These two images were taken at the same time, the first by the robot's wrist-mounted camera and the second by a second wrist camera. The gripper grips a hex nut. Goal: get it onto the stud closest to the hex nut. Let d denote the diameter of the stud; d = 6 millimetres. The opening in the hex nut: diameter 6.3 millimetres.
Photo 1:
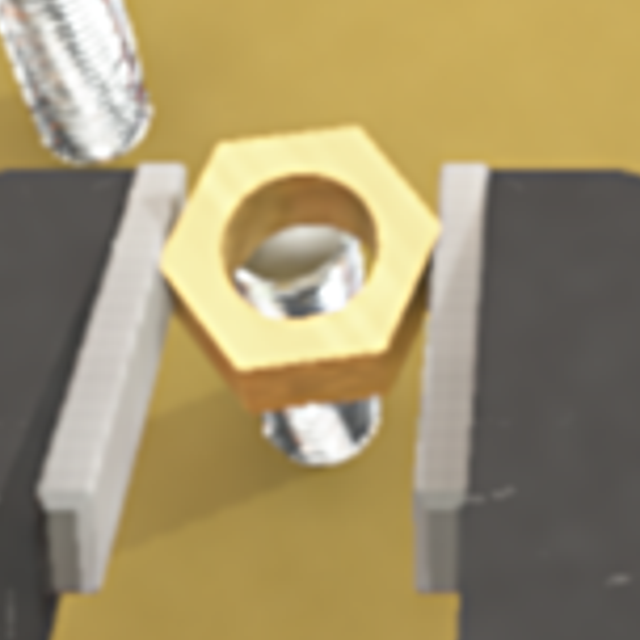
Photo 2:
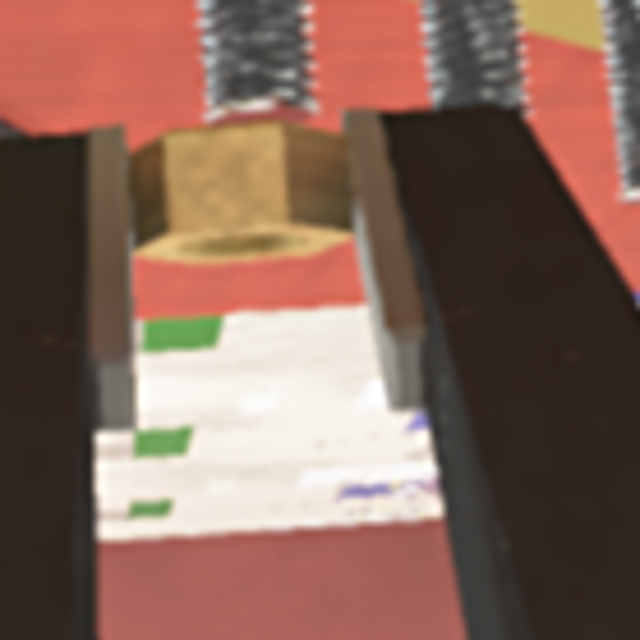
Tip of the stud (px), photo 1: (283, 223)
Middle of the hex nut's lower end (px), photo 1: (309, 297)
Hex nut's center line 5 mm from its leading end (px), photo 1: (300, 245)
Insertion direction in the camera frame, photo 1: [0.00, 0.54, 0.84]
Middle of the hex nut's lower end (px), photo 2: (236, 142)
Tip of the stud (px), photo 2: (262, 118)
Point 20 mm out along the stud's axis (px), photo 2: (292, 517)
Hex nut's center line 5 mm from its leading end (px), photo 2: (242, 243)
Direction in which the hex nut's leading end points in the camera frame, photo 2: [-0.07, -0.97, 0.23]
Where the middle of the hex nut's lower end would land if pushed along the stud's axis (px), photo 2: (233, 102)
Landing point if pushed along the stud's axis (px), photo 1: (313, 316)
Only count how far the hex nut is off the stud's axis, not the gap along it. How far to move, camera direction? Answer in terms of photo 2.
4.2 mm away from the camera.
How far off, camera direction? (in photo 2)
4.2 mm too close to the camera.
